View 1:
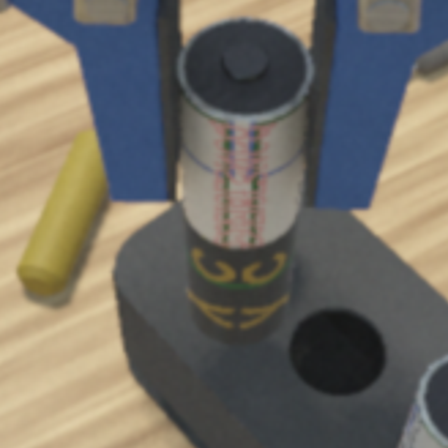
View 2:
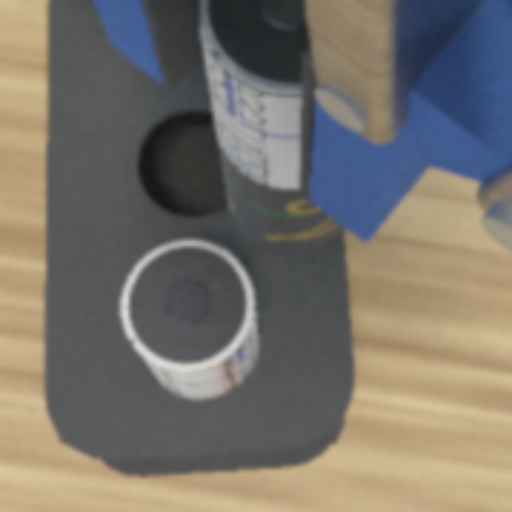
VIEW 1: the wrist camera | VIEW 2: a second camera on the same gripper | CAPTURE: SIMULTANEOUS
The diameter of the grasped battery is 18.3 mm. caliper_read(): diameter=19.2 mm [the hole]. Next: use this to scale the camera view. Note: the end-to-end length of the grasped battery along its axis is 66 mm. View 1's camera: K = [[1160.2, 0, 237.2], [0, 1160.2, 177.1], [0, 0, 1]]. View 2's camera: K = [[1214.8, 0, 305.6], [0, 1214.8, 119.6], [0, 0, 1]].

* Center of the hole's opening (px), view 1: (337, 350)
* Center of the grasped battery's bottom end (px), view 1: (237, 300)
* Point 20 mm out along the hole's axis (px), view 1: (347, 301)
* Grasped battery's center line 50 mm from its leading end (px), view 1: (243, 133)
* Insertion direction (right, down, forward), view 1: [-0.02, 0.57, 0.82]
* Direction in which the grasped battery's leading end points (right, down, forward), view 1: [-0.02, 0.57, 0.82]
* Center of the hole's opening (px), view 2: (194, 161)
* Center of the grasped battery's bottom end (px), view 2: (290, 194)
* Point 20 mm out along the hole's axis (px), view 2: (184, 120)
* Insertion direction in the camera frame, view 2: [-0.02, 0.34, 0.94]
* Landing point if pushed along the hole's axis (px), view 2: (289, 230)
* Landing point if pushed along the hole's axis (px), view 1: (236, 351)
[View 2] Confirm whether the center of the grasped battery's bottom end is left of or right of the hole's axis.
Right
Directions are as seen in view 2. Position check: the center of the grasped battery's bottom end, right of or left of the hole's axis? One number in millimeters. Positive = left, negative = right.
-14
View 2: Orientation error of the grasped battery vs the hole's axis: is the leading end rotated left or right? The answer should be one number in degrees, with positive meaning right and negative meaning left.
0
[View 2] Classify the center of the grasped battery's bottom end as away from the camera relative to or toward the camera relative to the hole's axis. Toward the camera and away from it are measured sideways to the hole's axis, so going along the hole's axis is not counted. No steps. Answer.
Toward
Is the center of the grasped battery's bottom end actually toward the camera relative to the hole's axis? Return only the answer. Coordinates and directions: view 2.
Yes
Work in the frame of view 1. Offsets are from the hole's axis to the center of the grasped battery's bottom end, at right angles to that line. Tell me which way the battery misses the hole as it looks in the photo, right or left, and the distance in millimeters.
Left, 20 millimeters
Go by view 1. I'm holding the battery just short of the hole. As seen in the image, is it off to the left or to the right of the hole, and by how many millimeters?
To the left, 20 mm
